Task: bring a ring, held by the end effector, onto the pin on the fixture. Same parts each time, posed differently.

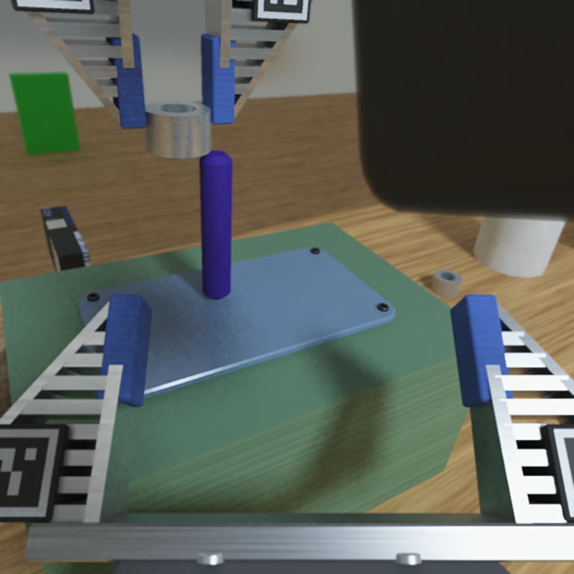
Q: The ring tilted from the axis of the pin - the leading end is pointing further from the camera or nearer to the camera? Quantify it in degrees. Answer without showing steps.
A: 0°

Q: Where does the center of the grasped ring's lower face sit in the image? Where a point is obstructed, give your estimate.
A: (178, 149)

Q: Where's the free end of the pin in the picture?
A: (215, 153)

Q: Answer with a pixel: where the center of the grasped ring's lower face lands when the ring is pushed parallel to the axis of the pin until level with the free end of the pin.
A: (179, 155)

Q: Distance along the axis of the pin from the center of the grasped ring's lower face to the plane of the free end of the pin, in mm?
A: 1.9 mm

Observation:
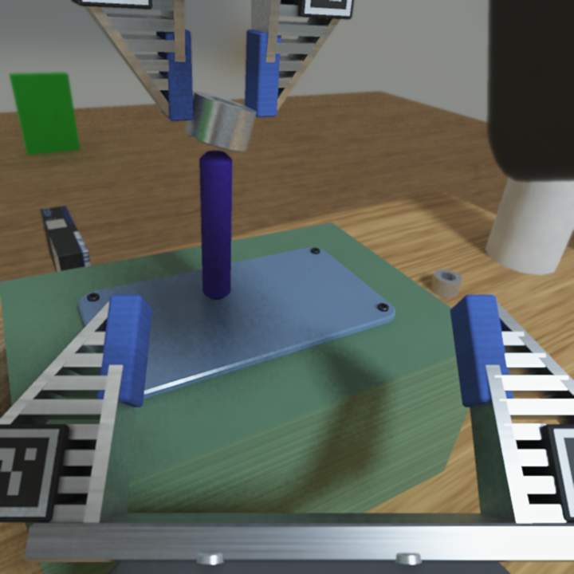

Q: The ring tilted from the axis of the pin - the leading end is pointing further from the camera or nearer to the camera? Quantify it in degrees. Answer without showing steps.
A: 6° nearer

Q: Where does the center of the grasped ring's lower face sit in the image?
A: (215, 141)

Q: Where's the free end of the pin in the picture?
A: (215, 153)

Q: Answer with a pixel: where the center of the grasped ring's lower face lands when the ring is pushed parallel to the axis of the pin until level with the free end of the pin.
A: (215, 153)

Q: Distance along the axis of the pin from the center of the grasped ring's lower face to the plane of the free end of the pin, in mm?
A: 3.8 mm

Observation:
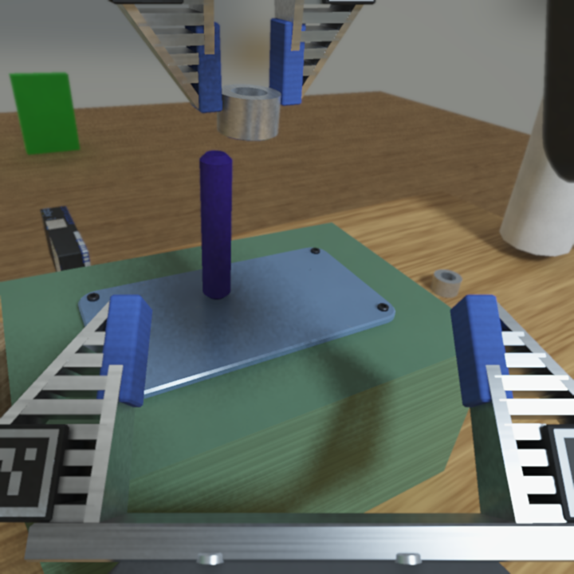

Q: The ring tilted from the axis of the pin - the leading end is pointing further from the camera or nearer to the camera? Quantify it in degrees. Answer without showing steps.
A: 2° further

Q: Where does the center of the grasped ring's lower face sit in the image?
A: (247, 131)

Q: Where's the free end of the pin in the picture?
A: (215, 153)

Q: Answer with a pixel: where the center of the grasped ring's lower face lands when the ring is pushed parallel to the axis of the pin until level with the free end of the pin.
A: (246, 150)

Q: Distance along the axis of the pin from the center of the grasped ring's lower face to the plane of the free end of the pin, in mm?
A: 6.1 mm

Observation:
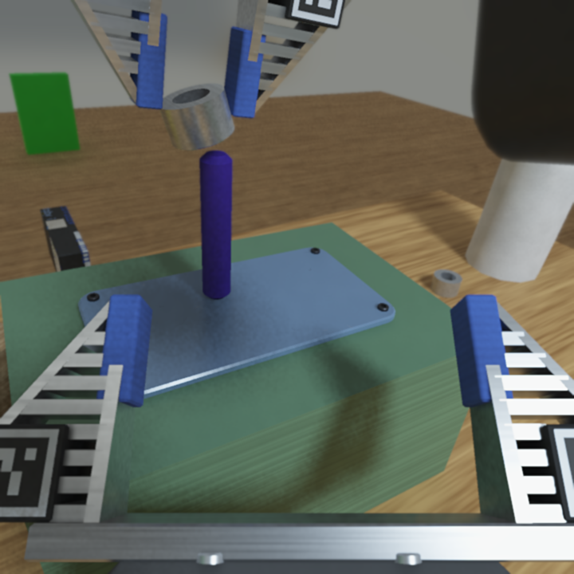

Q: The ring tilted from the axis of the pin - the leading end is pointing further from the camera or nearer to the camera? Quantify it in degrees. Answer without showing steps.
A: 5° further

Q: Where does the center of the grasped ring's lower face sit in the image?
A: (203, 136)

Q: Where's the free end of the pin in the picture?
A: (215, 153)

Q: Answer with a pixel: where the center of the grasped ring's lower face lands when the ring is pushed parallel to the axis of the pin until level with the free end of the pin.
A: (203, 156)

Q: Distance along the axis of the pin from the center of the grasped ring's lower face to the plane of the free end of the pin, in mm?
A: 6.2 mm

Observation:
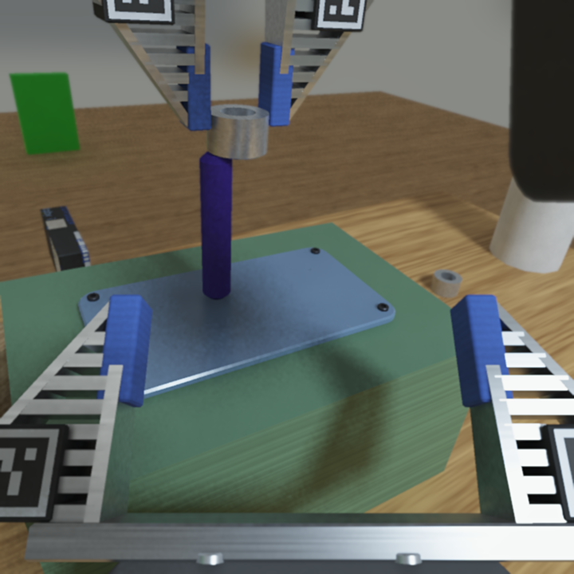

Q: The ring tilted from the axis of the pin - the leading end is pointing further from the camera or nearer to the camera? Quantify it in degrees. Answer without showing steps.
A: 0°

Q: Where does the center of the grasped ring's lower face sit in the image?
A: (237, 150)

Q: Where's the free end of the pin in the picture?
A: (215, 153)

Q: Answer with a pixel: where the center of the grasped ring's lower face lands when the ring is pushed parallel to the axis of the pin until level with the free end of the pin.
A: (237, 150)

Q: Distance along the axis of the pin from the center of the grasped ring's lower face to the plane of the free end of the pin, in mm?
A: 0.2 mm

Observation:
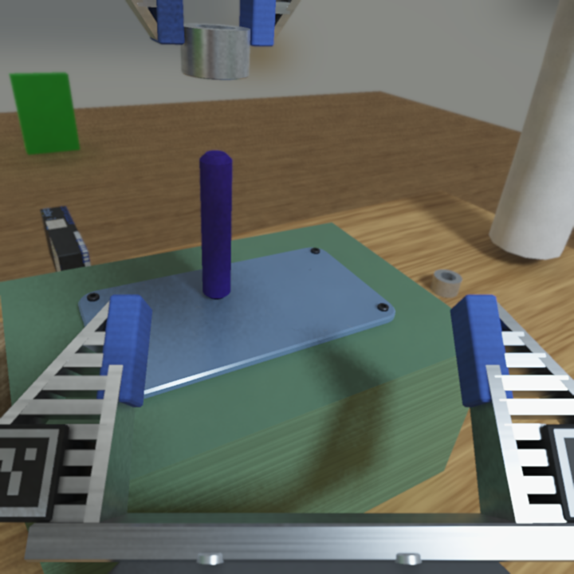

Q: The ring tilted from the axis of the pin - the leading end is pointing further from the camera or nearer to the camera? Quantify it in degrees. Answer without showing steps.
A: 0°

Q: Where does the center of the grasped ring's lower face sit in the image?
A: (215, 74)

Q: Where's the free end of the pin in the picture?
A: (215, 153)

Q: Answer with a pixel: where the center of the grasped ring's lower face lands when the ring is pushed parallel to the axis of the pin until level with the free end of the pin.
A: (215, 153)

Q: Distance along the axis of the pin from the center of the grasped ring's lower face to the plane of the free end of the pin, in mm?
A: 23.1 mm

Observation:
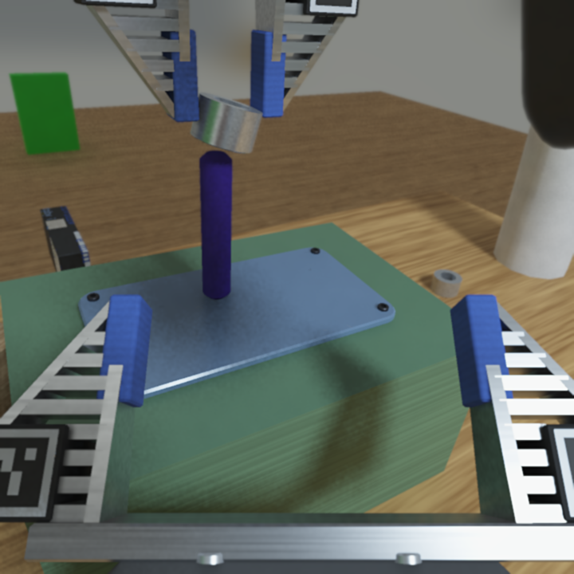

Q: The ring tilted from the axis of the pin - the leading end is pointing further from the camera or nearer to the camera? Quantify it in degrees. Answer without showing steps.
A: 6° nearer

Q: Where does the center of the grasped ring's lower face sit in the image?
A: (221, 142)

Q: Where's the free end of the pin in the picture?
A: (215, 153)

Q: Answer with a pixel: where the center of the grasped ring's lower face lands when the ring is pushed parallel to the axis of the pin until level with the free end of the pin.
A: (221, 155)

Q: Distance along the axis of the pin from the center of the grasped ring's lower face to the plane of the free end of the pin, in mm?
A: 4.0 mm

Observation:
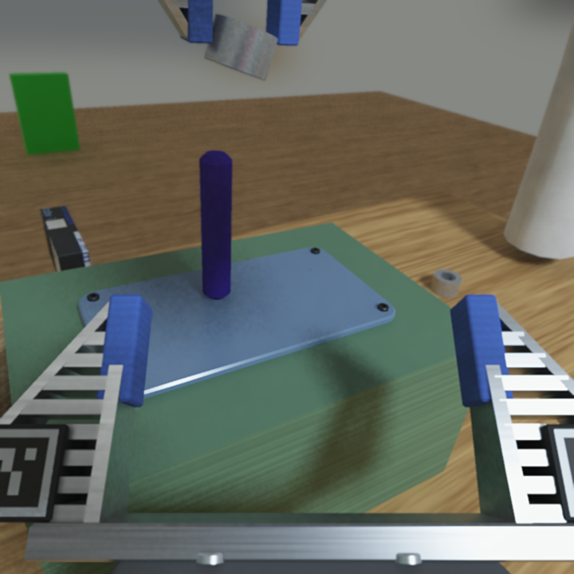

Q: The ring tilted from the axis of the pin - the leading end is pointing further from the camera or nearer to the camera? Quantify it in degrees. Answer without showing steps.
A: 8° nearer

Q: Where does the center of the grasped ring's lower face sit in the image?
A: (235, 69)

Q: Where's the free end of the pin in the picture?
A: (215, 153)

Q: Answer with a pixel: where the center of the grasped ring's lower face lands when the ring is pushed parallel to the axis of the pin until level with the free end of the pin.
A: (233, 147)

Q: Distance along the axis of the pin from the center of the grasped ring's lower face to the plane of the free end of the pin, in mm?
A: 23.5 mm
